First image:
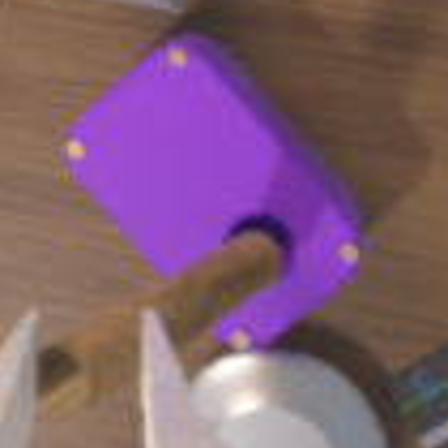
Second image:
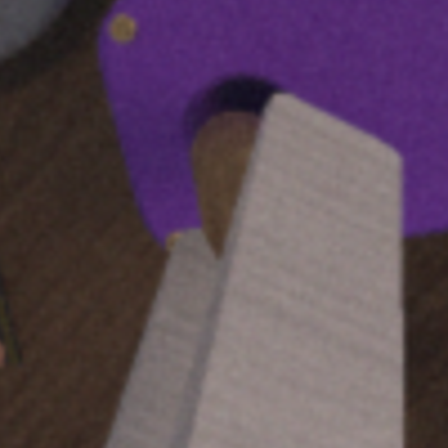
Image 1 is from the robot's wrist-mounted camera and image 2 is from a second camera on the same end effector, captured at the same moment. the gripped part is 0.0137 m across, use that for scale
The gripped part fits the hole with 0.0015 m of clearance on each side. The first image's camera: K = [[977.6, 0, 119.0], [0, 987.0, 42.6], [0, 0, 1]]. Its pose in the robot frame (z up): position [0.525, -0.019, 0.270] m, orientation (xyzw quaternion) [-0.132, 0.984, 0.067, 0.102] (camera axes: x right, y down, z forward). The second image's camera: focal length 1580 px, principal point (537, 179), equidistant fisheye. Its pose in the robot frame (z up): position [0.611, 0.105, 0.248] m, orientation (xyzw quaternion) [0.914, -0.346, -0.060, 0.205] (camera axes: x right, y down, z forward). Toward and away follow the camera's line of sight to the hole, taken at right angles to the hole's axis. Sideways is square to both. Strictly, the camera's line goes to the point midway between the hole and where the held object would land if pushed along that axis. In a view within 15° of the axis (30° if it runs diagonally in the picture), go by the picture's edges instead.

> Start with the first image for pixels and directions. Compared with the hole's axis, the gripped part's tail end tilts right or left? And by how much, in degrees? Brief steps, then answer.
Leading end at (257, 259)
50 mm back along its center line: (142, 331)
If it were straight, that would be at (235, 343)
The difference has a component of 94.6 px left
At about 5.12 px/mm, that's 94.6 / 5.12 = 18.5 mm
Its tail end leans asin(18.5 / 50) = 22° that way, so its leading end points right
Final answer: 22° left
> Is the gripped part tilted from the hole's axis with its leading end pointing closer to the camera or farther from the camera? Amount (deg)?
7° closer
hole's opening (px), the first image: (260, 248)
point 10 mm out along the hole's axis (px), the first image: (257, 261)
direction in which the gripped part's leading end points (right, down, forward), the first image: [0.58, -0.11, 0.81]
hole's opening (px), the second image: (244, 132)
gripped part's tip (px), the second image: (236, 158)
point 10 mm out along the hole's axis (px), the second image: (235, 159)
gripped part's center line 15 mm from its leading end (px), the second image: (241, 165)
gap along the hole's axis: 9.5 mm
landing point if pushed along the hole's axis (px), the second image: (245, 132)
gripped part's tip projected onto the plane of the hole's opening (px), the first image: (260, 247)
